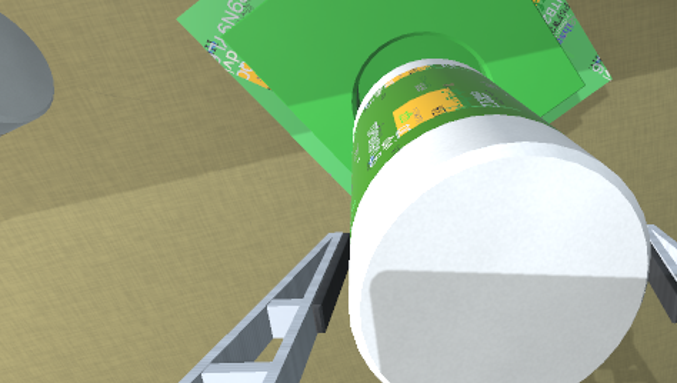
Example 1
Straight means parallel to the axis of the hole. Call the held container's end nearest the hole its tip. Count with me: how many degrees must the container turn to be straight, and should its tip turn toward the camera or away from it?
4 degrees, toward the camera.
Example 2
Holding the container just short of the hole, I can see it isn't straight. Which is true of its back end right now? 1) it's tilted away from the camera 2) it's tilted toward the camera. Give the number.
2
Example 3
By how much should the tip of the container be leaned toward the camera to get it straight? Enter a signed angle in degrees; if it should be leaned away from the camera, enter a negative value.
4°
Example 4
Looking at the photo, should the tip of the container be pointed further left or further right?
It should be pointed further right.
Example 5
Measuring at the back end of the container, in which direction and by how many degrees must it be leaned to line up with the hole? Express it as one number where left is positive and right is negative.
+4°
